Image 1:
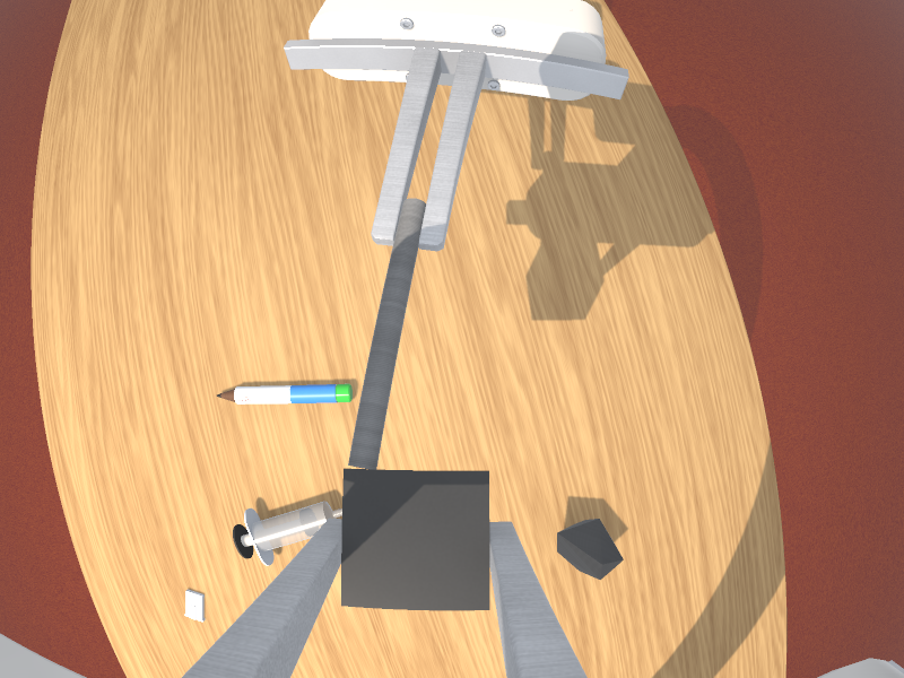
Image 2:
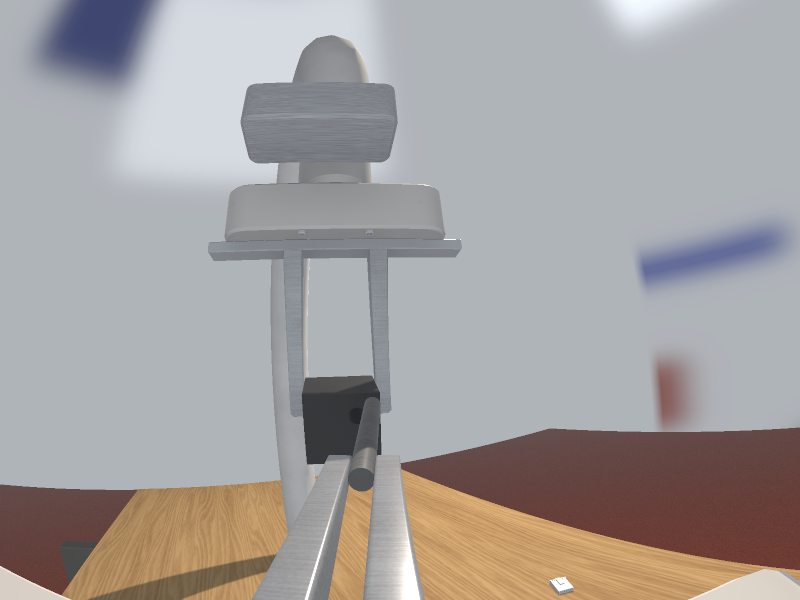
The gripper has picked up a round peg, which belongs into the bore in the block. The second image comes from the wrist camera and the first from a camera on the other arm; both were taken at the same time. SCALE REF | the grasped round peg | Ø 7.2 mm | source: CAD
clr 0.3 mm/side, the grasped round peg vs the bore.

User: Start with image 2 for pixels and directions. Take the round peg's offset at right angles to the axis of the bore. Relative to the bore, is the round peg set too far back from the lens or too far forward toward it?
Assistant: Too far forward toward the lens, 3 mm.
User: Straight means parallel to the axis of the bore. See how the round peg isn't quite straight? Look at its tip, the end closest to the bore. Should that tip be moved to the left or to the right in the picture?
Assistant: Left
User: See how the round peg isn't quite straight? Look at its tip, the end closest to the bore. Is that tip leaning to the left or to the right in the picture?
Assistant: Right
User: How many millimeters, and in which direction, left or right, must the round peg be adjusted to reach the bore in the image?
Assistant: 8 mm, left
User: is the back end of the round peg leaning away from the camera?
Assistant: no
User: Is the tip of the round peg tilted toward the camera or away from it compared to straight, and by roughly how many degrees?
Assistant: Away from the camera, 3.9°
